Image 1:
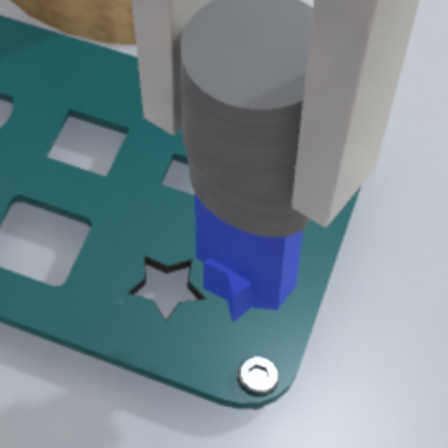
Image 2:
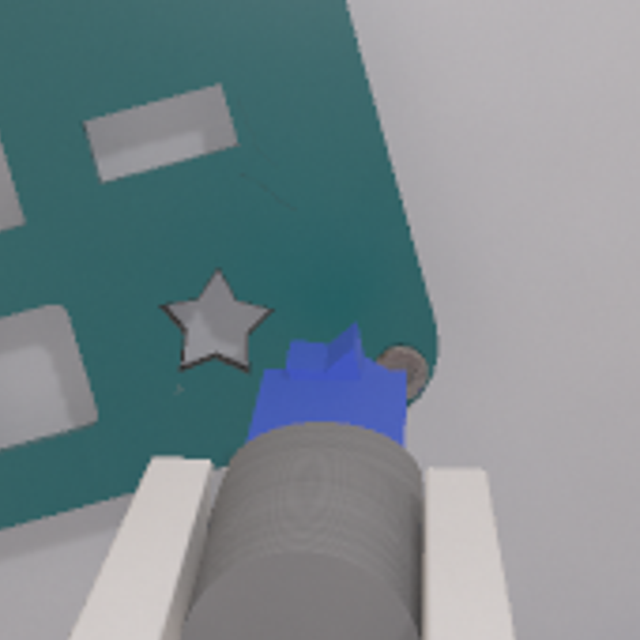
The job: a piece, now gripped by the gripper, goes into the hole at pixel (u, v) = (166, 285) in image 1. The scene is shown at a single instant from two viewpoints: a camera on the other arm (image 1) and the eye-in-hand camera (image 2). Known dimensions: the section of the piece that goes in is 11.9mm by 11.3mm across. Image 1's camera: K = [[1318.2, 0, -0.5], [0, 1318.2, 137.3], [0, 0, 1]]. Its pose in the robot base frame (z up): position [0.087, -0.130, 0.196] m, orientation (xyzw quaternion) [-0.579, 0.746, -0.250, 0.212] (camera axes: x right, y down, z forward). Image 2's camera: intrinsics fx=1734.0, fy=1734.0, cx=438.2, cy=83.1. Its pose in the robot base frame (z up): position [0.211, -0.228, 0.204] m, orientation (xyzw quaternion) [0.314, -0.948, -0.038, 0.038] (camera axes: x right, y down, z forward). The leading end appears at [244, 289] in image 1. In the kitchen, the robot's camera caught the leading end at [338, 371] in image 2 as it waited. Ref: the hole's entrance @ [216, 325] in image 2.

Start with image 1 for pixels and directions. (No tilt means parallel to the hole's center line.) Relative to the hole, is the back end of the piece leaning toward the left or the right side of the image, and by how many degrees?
Toward the left side, 5 degrees
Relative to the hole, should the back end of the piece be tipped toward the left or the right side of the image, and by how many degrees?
Toward the right side, 5 degrees
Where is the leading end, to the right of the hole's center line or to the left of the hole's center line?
Right
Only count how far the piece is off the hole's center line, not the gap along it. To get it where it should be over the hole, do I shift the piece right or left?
left
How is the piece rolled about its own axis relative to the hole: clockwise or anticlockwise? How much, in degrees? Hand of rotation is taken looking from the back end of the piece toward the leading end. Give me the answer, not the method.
Clockwise, 16 degrees
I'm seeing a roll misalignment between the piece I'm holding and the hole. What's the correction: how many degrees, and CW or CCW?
16° CCW
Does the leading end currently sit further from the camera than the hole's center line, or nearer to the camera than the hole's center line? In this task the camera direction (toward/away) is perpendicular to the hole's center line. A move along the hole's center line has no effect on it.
Nearer
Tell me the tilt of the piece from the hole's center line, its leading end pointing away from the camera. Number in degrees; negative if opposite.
4
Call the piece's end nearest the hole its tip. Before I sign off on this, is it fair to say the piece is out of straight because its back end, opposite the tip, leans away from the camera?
No
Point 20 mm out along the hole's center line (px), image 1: [176, 217]
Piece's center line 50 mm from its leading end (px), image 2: [308, 599]
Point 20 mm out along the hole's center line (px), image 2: [201, 370]
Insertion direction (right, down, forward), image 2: [-0.05, -0.10, 0.99]
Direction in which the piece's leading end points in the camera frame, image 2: [-0.01, -0.20, 0.98]
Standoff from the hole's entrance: 15.0 mm
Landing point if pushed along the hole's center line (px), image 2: [339, 338]
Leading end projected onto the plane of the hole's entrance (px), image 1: [233, 338]
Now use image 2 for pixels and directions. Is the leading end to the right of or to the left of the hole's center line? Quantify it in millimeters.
Right, 14.3 mm
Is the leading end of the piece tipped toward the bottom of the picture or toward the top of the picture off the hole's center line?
Up
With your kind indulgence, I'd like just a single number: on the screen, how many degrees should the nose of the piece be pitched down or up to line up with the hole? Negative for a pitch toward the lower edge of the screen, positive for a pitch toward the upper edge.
-6°
